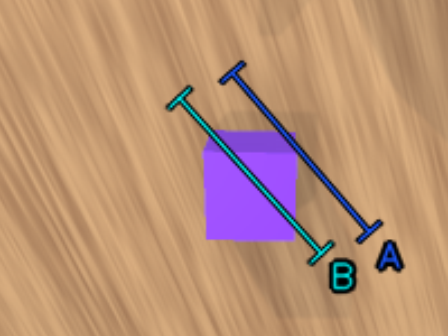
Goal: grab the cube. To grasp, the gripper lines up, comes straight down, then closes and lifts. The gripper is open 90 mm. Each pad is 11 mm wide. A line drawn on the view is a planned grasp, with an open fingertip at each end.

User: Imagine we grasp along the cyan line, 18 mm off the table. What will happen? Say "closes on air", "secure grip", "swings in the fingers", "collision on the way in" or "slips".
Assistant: secure grip
